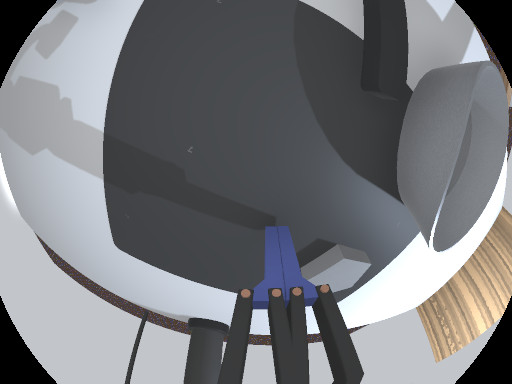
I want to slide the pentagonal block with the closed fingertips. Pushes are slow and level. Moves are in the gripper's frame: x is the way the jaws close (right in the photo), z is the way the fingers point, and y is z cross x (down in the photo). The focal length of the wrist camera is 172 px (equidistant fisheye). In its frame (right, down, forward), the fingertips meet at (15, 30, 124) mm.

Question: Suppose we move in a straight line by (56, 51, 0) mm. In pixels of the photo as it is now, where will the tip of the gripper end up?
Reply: (326, 266)

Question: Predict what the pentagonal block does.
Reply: It slides along with almost no turn.

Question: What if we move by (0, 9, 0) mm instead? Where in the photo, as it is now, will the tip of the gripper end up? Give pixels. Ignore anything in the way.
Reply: (275, 240)
